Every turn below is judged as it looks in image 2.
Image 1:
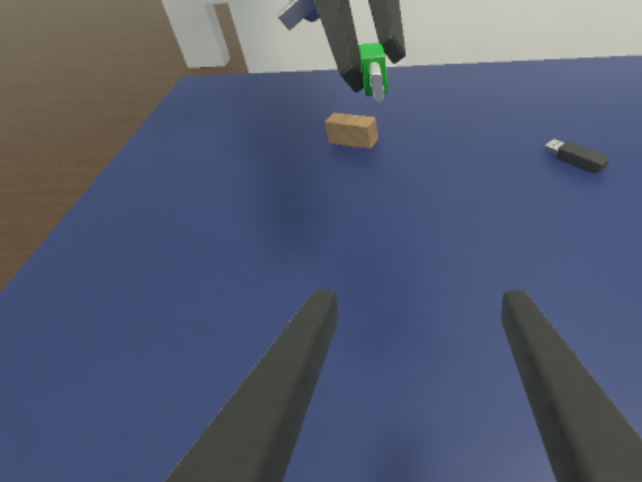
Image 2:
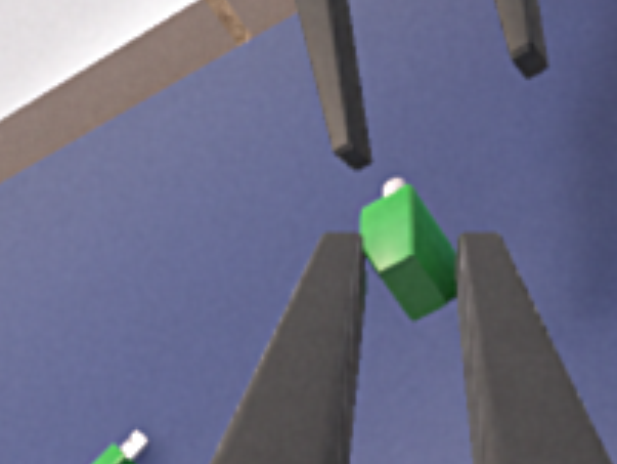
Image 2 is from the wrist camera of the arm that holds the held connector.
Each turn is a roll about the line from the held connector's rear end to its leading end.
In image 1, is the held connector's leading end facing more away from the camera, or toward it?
Toward
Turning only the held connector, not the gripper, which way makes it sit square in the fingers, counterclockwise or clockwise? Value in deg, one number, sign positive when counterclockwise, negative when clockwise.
-31
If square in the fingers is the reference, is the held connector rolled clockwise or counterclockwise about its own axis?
Counterclockwise
